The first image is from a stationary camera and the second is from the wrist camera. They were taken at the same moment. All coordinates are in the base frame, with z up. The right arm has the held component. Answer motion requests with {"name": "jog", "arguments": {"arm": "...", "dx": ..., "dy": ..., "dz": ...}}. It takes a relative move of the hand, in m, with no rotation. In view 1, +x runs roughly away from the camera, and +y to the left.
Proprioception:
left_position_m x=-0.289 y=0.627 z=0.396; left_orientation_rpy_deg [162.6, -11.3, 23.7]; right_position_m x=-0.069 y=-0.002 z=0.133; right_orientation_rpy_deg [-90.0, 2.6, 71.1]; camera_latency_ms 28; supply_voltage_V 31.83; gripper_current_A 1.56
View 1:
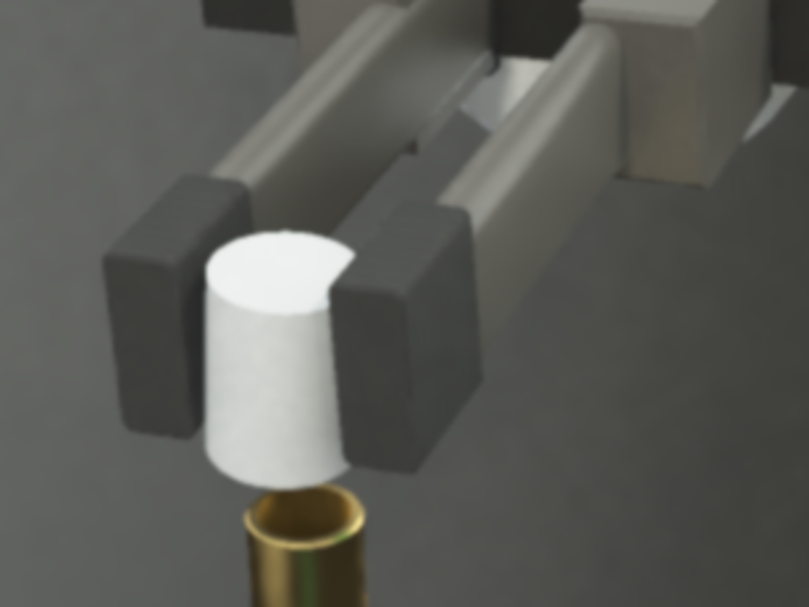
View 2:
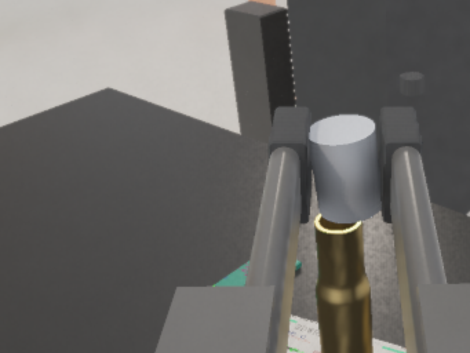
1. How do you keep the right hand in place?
{"name": "jog", "arguments": {"arm": "right", "dx": 0.000, "dy": 0.000, "dz": 0.000}}
